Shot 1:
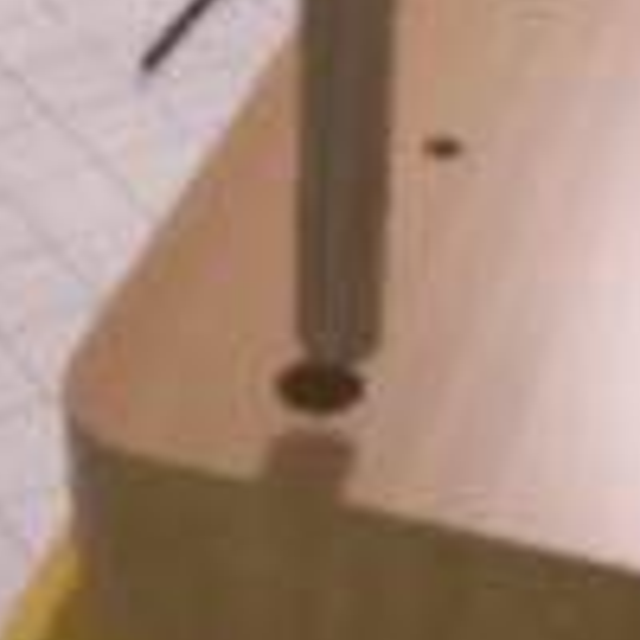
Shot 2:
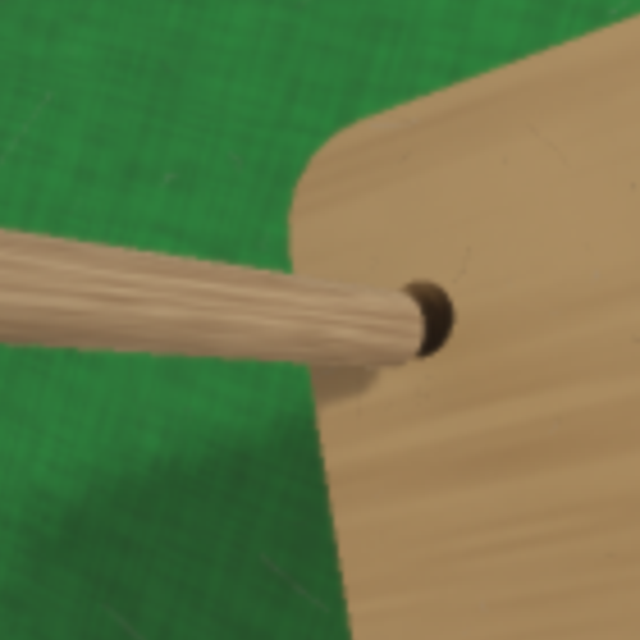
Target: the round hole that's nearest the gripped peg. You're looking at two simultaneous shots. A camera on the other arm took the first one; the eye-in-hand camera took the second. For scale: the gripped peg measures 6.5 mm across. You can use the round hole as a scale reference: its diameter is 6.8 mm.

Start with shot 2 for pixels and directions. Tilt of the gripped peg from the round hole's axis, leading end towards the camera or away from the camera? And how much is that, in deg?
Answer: Towards, 4°
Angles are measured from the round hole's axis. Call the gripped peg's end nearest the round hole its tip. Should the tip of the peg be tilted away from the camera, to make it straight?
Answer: Yes
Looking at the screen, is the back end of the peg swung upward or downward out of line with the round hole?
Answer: downward
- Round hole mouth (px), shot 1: (319, 386)
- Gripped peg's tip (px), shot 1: (338, 334)
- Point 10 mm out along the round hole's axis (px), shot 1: (320, 276)
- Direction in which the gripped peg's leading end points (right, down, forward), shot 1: [0.03, 0.79, 0.61]
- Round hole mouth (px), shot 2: (418, 319)
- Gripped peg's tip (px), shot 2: (390, 329)
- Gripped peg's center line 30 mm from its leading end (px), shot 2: (139, 301)
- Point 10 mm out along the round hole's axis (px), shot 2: (363, 303)
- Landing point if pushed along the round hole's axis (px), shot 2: (419, 337)
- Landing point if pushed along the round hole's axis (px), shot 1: (337, 392)
